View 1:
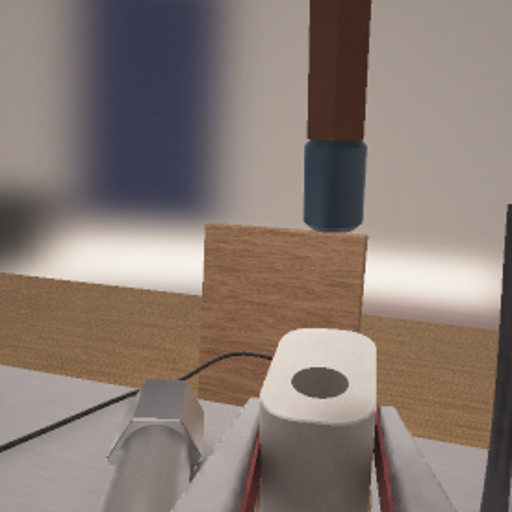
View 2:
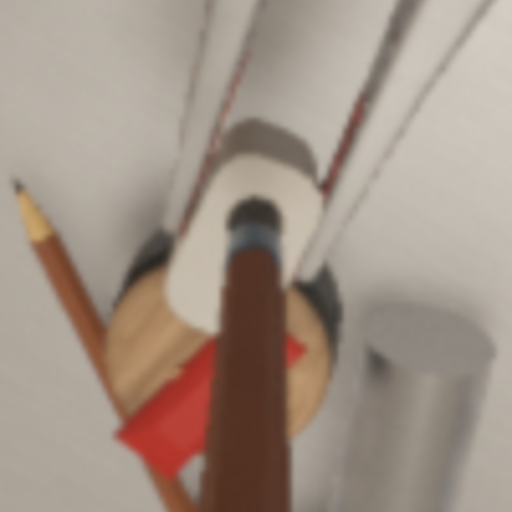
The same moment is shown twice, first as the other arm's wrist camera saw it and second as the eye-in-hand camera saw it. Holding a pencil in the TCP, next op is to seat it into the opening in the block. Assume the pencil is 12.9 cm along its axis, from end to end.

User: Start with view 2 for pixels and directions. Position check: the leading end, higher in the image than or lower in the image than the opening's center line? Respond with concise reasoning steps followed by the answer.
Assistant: Leading end at (254, 249), opening at (255, 224)
Gap along the axis ≈ 29.0 mm
Pushed straight in, it lands at (256, 202)
Its miss has a component of 21.4 px up in the image
Scale that way ≈ 5.7 px/mm
Offset = 21.4 / 5.7 = 3.8 mm
Answer: higher
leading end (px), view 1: (332, 227)
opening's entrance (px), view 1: (320, 381)
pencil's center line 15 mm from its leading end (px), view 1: (336, 122)
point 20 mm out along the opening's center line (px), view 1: (323, 274)
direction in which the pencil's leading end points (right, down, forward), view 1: [0.00, 0.94, 0.34]
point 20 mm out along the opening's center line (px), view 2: (254, 257)
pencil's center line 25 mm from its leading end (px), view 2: (252, 301)
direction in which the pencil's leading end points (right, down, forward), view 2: [0.09, -0.29, 0.95]
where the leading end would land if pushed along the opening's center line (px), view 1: (326, 393)
